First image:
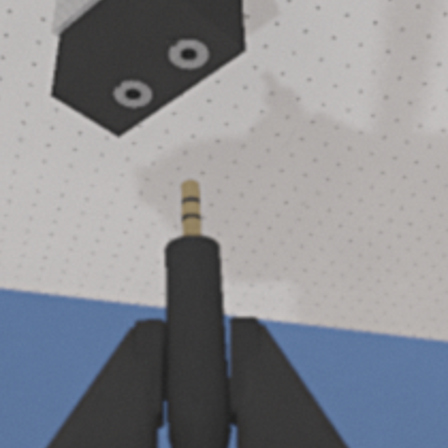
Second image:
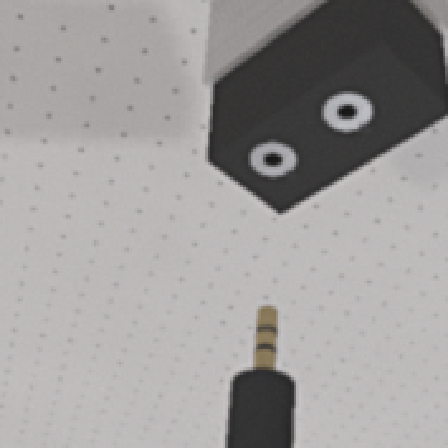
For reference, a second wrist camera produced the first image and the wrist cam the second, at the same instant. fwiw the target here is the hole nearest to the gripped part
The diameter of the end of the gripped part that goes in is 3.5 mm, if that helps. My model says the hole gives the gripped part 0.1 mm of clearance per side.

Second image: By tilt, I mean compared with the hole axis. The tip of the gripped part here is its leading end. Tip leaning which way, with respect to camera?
Away from the camera.
